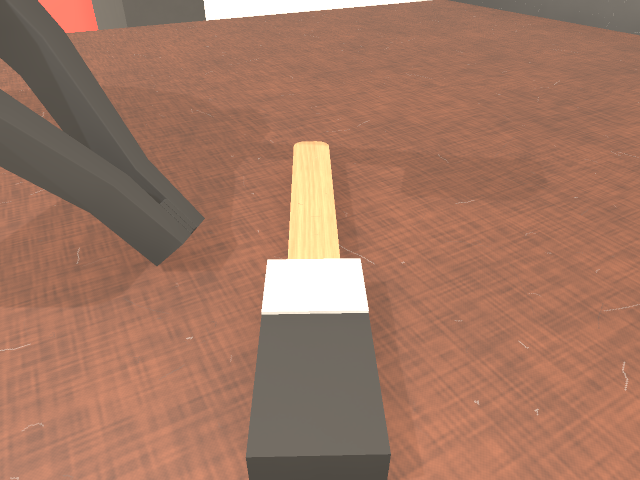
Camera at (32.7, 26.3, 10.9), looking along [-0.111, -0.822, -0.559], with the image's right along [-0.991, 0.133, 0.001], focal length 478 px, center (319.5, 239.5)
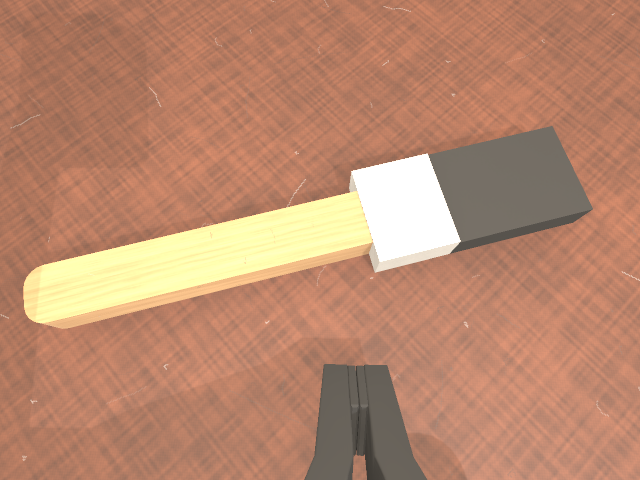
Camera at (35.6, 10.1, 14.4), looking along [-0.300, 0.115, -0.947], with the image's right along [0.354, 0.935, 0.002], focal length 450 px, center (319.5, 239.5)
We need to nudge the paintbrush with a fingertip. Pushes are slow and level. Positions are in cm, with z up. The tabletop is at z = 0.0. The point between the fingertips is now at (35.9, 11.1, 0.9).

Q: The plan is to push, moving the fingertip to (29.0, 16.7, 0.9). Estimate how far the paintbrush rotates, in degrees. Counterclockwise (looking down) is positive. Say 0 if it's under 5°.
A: 25

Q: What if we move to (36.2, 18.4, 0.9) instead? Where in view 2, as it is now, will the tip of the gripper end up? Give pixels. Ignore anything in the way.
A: (582, 308)
